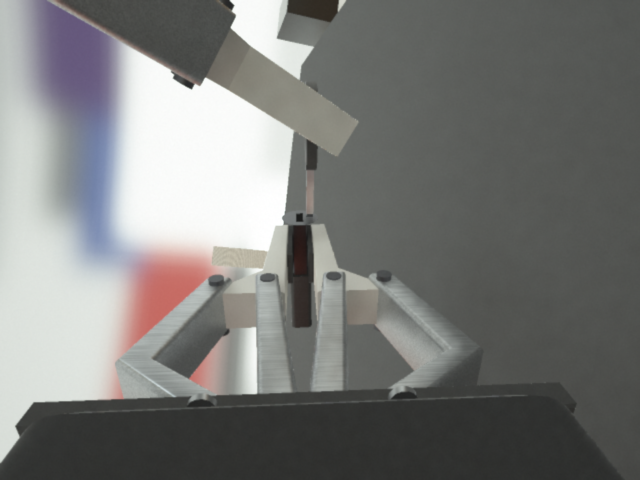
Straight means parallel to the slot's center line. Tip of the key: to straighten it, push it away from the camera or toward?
Toward

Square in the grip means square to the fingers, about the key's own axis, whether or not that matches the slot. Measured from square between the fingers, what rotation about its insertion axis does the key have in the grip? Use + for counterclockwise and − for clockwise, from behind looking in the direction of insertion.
-17°

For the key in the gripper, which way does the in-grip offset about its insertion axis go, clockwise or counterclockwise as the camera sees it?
clockwise

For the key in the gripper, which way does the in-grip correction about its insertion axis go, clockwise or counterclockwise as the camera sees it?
counterclockwise

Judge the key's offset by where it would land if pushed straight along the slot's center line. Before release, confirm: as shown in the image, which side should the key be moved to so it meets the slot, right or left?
Left

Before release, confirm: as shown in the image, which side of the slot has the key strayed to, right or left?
Right
